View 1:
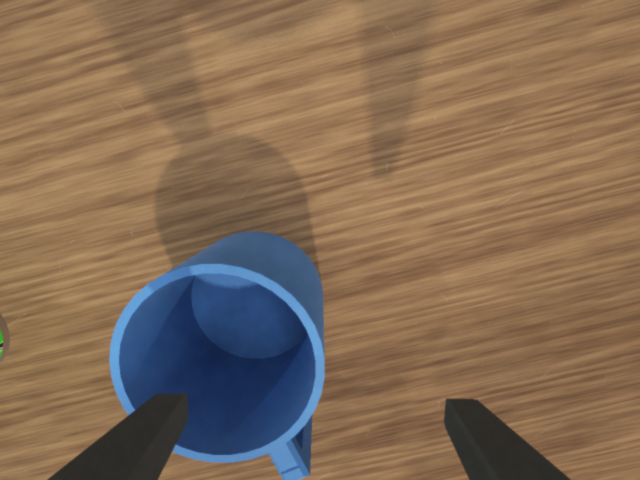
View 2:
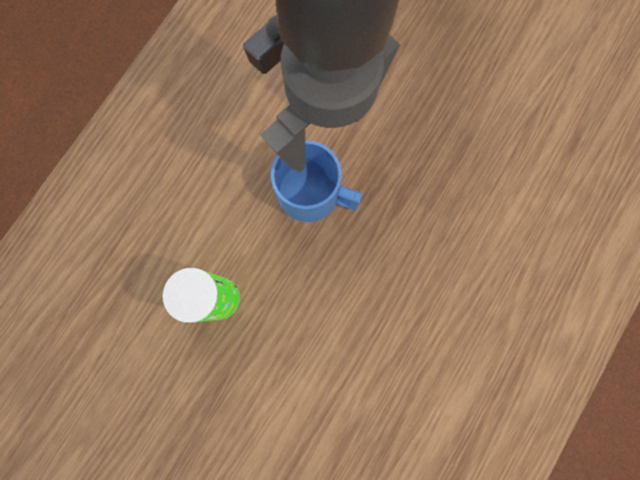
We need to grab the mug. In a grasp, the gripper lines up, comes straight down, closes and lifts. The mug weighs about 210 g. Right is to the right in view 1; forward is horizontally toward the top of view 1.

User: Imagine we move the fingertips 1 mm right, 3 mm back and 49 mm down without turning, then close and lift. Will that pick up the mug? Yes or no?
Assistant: Yes

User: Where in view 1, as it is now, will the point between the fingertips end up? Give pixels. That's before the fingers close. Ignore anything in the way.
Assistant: (321, 341)

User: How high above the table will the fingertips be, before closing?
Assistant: 59 mm

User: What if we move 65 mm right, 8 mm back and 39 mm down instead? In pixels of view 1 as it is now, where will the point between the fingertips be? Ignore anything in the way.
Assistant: (475, 365)

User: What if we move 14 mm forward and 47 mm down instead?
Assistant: (317, 308)

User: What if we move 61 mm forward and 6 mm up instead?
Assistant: (315, 203)

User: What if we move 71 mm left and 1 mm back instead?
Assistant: (81, 411)
